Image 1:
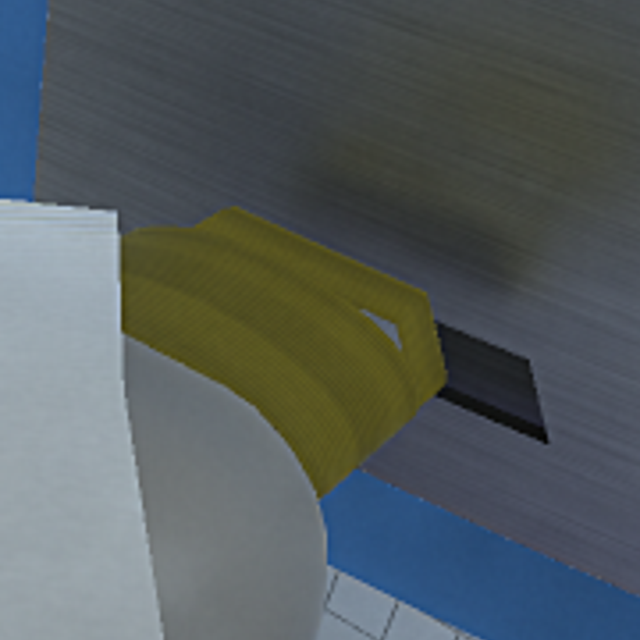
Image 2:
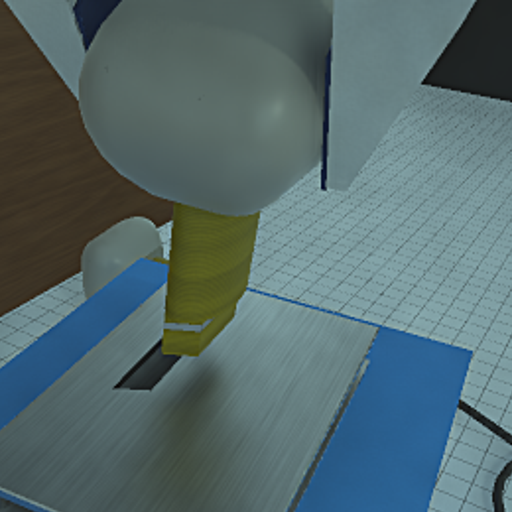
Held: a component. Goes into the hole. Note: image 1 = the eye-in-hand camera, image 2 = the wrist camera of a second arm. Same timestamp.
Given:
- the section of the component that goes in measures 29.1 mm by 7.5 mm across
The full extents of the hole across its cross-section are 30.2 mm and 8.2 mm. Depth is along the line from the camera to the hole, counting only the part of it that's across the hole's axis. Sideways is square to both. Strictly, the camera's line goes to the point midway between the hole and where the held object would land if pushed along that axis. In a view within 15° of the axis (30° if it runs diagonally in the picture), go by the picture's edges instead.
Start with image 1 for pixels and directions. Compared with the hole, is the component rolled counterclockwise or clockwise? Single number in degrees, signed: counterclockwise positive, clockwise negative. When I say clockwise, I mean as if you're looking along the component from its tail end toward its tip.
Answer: -1

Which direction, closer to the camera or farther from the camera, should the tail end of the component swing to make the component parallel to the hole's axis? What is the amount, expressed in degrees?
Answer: Farther, 1 degree

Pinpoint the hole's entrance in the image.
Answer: (418, 351)

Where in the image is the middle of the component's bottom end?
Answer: (323, 281)

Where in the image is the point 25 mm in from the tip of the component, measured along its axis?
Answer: (161, 396)

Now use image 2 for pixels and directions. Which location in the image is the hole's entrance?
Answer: (156, 362)

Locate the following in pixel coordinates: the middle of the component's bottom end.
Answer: (202, 332)

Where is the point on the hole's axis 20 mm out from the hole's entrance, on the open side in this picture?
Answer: (161, 287)

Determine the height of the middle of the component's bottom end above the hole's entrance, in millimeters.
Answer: 7.2 mm

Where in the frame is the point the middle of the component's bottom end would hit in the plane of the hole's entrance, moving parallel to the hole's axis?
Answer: (199, 357)

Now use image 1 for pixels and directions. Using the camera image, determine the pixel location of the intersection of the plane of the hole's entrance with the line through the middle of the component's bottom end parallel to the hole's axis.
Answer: (363, 251)

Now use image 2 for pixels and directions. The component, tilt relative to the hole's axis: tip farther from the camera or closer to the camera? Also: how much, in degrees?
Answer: 0 degrees

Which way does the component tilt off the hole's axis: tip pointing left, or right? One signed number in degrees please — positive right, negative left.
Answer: -1
